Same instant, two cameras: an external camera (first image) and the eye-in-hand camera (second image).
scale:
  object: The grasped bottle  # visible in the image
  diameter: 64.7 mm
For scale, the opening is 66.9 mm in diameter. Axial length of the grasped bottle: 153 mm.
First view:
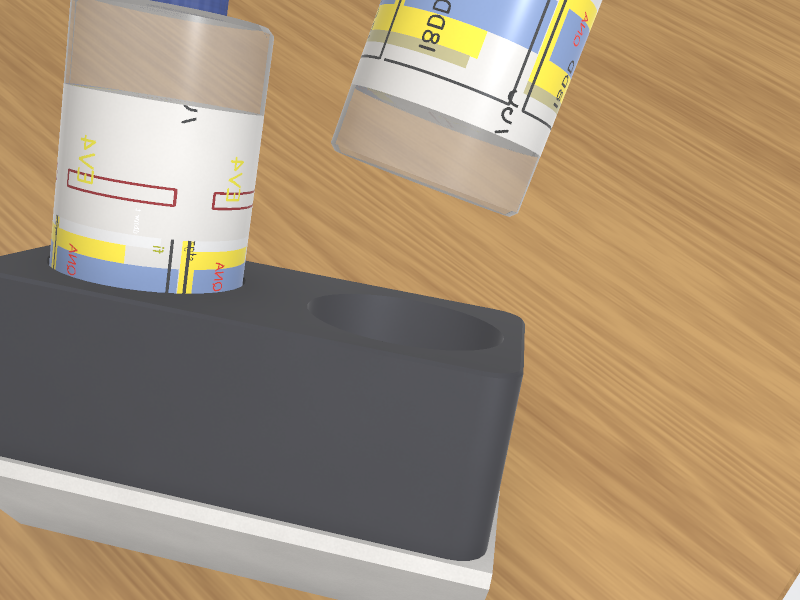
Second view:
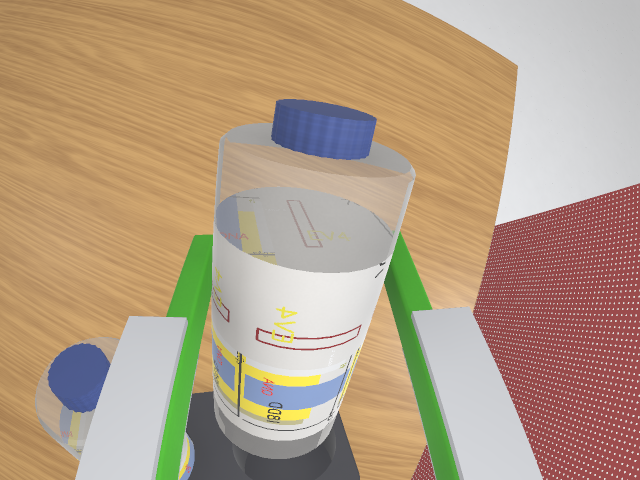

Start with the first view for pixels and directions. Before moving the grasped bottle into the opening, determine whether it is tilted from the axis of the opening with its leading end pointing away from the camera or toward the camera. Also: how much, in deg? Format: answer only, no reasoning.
Toward, 3°
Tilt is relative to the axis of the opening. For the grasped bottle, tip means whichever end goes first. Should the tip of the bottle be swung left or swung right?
It should be swung right.
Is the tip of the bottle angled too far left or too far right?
Too far left
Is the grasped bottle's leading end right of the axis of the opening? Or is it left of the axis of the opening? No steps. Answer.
Left
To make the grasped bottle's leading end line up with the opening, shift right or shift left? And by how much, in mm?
Right, 2.2 mm
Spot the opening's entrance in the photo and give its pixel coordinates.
(405, 319)
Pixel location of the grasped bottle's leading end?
(422, 183)
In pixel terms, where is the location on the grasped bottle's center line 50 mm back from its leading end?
(478, 34)
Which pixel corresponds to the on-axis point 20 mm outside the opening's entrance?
(415, 261)
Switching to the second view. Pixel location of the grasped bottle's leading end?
(274, 408)
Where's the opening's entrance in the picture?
(283, 440)
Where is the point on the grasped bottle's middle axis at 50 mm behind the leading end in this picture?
(284, 346)
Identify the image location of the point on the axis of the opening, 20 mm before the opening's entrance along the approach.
(281, 428)
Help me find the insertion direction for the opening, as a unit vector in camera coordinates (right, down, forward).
[-0.02, 0.82, 0.57]
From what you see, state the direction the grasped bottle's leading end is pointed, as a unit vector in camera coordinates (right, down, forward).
[-0.17, 0.87, 0.47]
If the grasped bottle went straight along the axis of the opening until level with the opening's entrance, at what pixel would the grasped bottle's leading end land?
(280, 441)
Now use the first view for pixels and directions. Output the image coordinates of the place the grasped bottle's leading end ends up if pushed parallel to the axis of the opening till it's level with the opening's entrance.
(399, 318)
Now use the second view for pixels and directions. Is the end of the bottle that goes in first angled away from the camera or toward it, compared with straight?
toward
